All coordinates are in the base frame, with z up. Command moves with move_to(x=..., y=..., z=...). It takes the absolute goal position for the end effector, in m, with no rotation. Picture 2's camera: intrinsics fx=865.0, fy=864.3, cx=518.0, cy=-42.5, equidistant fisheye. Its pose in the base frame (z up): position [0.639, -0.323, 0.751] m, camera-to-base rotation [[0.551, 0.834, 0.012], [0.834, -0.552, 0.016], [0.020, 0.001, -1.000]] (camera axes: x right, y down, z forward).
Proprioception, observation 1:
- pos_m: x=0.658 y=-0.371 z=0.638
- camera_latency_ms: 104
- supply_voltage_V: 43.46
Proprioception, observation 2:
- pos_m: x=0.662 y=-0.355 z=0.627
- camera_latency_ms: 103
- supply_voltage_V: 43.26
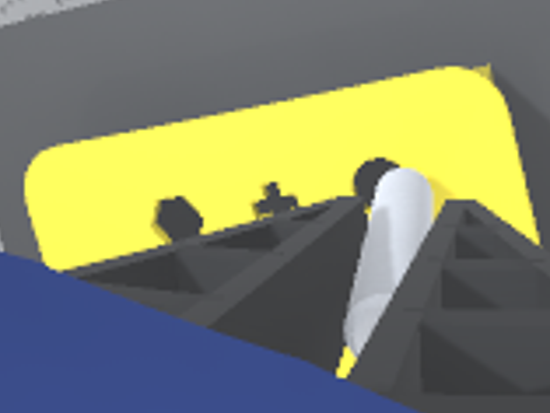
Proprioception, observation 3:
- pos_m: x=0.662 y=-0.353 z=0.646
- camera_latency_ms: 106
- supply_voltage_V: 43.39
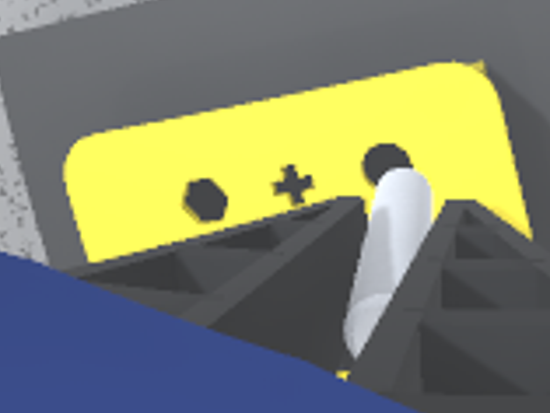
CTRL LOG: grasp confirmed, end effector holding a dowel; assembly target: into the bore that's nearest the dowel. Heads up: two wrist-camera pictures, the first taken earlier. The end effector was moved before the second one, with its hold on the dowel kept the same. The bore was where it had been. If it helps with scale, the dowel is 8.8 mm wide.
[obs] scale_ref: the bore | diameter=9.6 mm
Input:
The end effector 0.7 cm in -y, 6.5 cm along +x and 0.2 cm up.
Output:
move_to(x=0.727, y=-0.360, z=0.648)
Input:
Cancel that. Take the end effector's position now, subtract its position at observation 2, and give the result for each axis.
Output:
x=0.000 y=0.002 z=0.019
